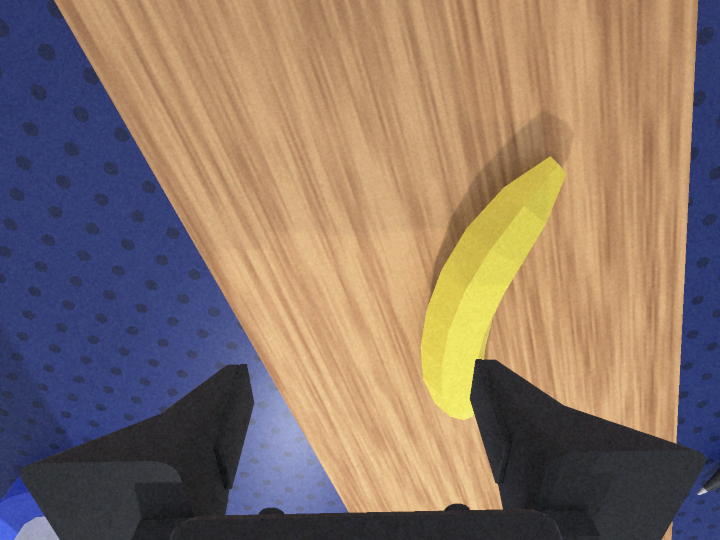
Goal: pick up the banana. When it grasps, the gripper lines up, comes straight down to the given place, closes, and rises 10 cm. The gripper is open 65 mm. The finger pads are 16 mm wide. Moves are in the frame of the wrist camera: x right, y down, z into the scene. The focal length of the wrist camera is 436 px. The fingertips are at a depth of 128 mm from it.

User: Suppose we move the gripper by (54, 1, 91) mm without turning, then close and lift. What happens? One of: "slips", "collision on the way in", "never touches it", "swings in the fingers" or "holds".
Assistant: holds
